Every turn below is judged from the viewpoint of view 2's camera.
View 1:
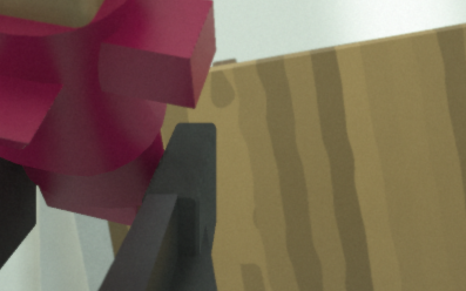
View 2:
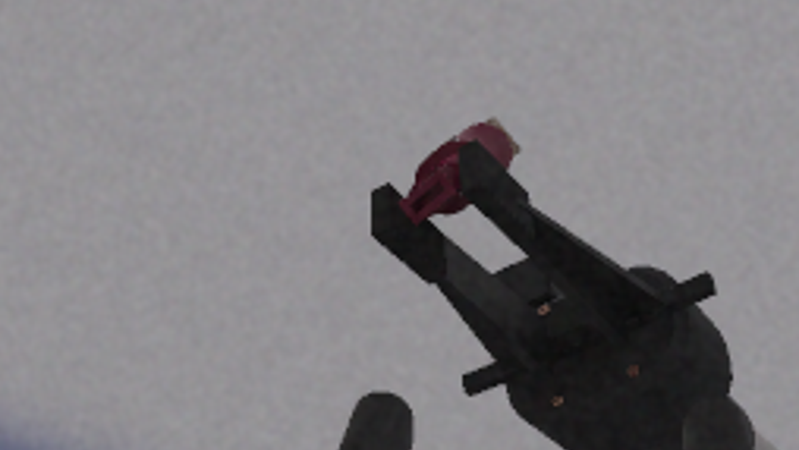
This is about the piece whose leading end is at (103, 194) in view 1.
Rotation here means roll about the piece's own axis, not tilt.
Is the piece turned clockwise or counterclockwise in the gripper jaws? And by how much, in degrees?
12.6 degrees counterclockwise
